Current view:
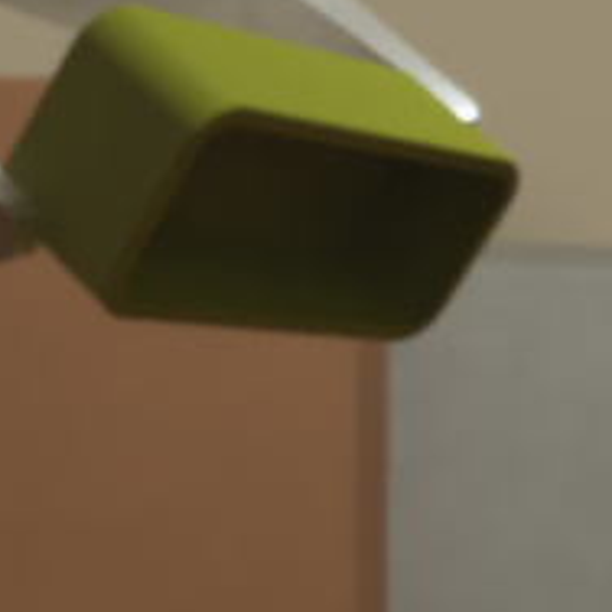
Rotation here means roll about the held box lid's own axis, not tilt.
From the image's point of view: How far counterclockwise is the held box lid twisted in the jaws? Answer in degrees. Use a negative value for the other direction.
-19.1

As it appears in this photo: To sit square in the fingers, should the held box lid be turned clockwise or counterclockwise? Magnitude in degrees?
19.1° counterclockwise

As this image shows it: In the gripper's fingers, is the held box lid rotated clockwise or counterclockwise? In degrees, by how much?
19.1° clockwise

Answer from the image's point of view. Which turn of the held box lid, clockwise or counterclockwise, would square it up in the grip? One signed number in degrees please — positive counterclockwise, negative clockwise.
+19.1
